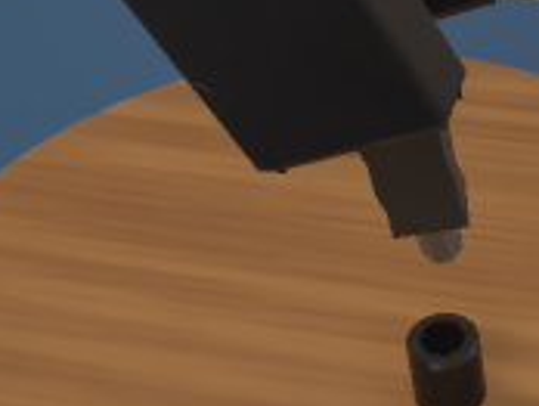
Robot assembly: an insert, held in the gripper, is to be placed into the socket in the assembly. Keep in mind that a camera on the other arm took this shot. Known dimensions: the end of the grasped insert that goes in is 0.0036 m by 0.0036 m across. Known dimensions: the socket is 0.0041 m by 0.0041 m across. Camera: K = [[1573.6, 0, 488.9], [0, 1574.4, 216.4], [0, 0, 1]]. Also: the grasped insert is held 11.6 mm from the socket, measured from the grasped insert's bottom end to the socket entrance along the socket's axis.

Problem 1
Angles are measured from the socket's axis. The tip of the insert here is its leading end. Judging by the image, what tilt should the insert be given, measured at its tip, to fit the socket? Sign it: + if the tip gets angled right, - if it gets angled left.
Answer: -6°
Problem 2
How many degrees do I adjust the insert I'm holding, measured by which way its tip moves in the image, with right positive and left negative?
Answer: -6°
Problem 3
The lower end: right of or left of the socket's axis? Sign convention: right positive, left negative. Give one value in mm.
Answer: +1.2
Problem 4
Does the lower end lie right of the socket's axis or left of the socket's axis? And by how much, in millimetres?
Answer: right, 1.2 mm
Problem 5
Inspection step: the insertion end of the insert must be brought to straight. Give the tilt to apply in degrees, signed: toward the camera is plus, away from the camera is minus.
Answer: 14°
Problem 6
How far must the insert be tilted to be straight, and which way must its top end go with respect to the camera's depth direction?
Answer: 14 degrees, top end away from the camera
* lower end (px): (444, 248)
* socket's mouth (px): (442, 338)
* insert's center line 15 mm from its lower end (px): (411, 160)
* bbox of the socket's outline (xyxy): [419, 320, 465, 355]
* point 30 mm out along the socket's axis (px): (407, 93)
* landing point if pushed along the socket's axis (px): (455, 334)
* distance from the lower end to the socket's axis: 1.3 mm
